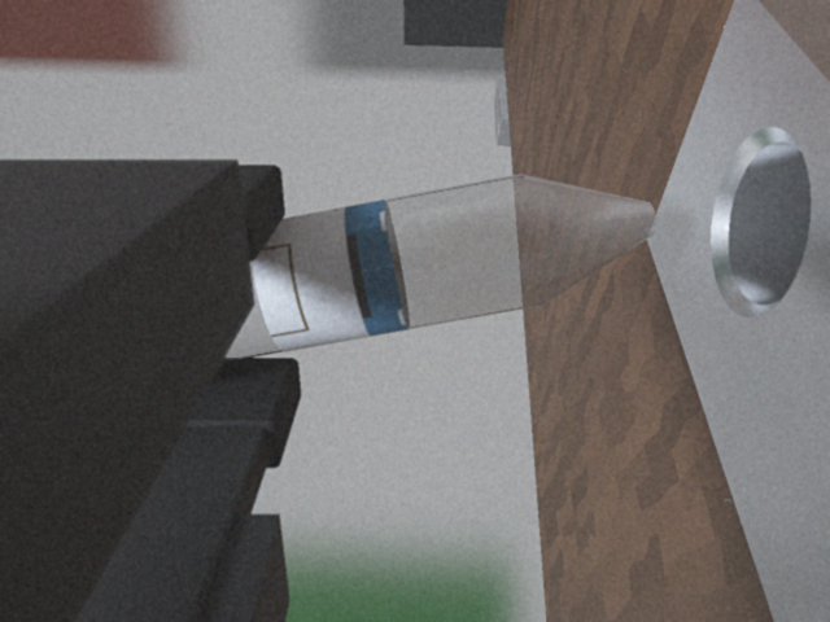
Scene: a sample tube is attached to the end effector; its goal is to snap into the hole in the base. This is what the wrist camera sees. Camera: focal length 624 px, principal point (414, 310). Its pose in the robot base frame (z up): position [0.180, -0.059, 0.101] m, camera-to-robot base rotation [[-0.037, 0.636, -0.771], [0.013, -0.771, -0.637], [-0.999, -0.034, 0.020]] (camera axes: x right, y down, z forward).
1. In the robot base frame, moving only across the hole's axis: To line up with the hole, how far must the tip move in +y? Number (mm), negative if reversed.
6.6
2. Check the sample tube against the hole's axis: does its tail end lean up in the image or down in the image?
Down
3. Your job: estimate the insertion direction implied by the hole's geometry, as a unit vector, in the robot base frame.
[0.00, 0.00, -1.00]
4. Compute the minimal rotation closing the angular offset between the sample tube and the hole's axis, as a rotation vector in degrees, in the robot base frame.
[-10, -7, 0]
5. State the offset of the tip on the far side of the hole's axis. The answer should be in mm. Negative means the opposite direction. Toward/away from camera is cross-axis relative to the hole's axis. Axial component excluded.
13.6
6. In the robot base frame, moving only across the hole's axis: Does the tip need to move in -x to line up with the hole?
No
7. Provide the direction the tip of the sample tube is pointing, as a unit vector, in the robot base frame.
[-0.11, 0.18, -0.98]
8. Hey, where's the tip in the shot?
(649, 218)
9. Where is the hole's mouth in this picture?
(753, 224)
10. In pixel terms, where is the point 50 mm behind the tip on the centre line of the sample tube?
(366, 270)
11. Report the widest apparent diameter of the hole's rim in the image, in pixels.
164 px
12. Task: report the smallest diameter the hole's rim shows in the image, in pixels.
83 px
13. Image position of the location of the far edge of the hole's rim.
(717, 223)
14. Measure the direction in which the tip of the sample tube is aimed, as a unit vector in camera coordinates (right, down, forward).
[0.98, -0.18, -0.05]
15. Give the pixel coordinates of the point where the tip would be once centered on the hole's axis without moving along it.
(680, 222)
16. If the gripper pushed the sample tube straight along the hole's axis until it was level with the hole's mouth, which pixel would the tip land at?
(713, 220)
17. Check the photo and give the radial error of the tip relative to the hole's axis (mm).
13.6 mm
